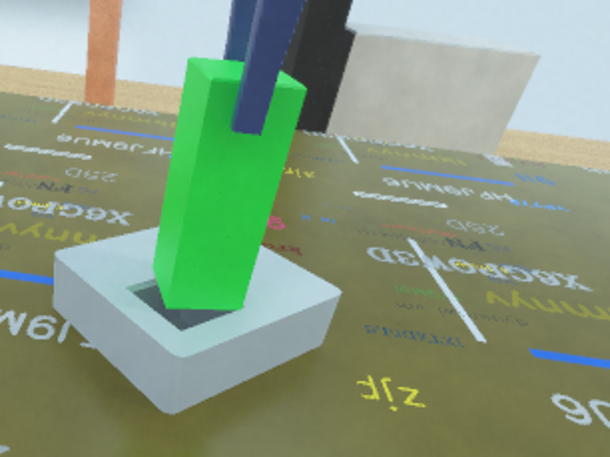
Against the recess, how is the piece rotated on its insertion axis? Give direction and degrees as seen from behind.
Clockwise 28°

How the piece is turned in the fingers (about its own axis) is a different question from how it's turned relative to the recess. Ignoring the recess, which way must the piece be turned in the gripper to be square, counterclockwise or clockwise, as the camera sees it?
It must be turned clockwise in the gripper.

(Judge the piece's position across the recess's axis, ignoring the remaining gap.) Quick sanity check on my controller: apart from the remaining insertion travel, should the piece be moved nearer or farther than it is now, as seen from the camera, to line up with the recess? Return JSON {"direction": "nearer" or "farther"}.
{"direction": "nearer"}

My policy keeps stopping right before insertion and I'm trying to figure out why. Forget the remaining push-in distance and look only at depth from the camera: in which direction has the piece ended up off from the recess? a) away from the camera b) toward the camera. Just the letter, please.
a

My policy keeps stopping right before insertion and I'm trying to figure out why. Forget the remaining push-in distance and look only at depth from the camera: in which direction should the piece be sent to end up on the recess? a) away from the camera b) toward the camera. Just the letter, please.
b

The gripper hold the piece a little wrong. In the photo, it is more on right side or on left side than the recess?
Right side
